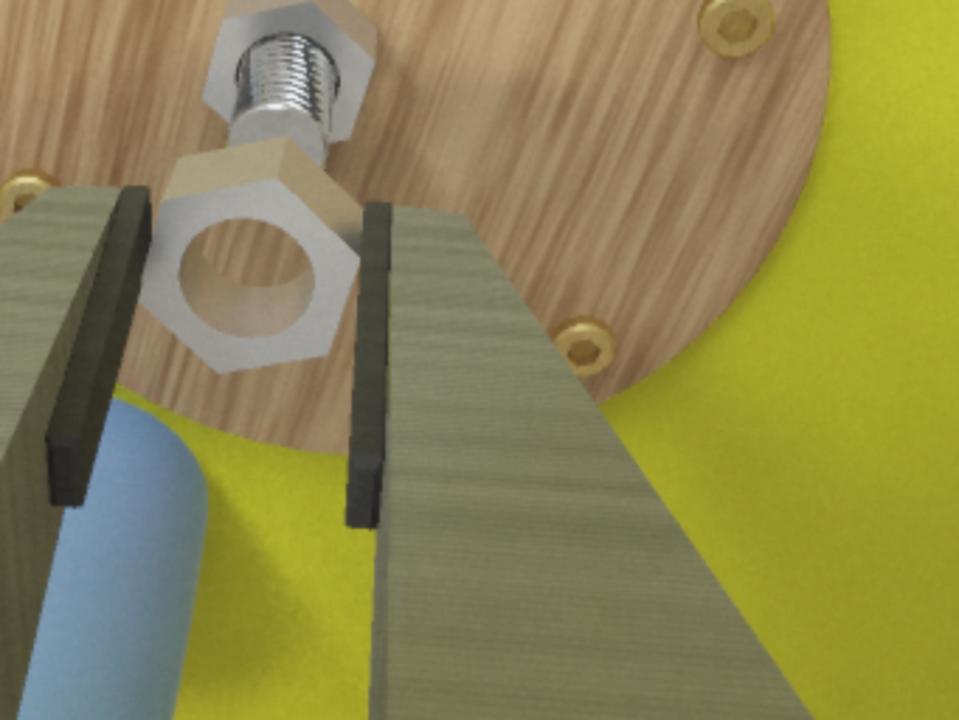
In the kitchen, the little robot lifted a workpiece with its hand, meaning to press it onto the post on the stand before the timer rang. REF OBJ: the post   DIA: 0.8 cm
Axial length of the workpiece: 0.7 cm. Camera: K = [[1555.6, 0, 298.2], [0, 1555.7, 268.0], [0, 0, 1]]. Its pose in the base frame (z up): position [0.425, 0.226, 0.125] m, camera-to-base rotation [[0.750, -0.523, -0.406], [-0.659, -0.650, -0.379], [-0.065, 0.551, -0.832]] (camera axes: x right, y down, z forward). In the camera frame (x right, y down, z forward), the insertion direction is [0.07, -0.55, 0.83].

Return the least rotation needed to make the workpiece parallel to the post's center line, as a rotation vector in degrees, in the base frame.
[5, -2, 0]
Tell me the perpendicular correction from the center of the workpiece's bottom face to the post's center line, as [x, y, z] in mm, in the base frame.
[-1.6, -1.7, 0.0]
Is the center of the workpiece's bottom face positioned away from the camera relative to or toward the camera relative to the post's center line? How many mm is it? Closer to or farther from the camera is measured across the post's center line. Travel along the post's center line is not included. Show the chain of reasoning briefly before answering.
Leading end at [258, 230], post at [276, 150]
Gap along the axis ≈ 15.2 mm
Pushed straight on, it lands at [276, 123]
Its miss has a component of 26.8 px toward the camera
Scale that way ≈ 11.63 px/mm
Offset = 26.8 / 11.63 = 2.3 mm
Final answer: toward, 2.3 mm
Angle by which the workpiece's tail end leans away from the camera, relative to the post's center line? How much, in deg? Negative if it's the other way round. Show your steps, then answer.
Leading end at [258, 230]
10 mm back along its center line: [240, 304]
If it were straight, that would be at [244, 317]
The difference has a component of 11.4 px toward the camera
At about 13.25 px/mm, that's 11.4 / 13.25 = 0.9 mm
Its tail end leans asin(0.9 / 10) = 5° that way, so its leading end points away from the camera
Final answer: -5
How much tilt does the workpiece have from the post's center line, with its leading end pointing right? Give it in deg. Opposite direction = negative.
2
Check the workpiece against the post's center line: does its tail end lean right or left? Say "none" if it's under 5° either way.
none
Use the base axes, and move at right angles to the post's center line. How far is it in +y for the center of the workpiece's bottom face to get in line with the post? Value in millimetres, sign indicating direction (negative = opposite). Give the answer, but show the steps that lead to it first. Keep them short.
Move right ≈ 0.3 mm, along [0.65, -0.76, 0.00]
Move away from the camera ≈ 2.3 mm, along [-0.76, -0.65, 0.00]
y: 0.3 × -0.76 + 2.3 × -0.65 = -1.7 mm
Final answer: -1.7
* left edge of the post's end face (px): [226, 142]
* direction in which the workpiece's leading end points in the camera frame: [0.09, -0.47, 0.88]
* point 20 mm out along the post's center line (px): [252, 300]
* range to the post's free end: 11.8 cm
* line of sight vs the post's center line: 30°
